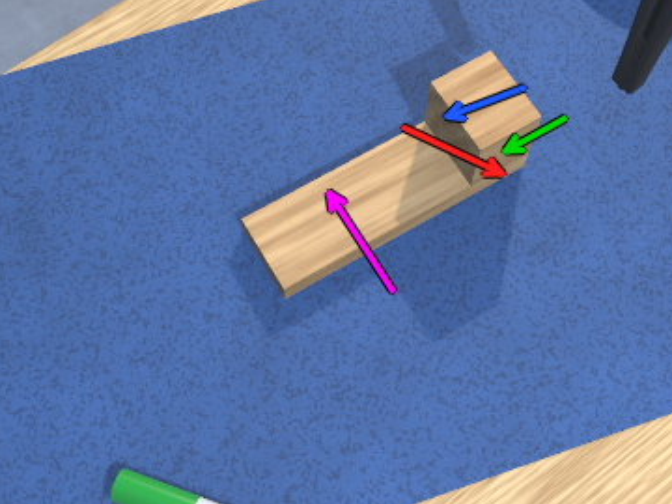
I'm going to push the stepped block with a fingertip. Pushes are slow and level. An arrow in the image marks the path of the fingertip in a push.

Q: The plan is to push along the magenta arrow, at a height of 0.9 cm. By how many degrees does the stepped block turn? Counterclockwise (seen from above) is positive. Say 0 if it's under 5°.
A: -29
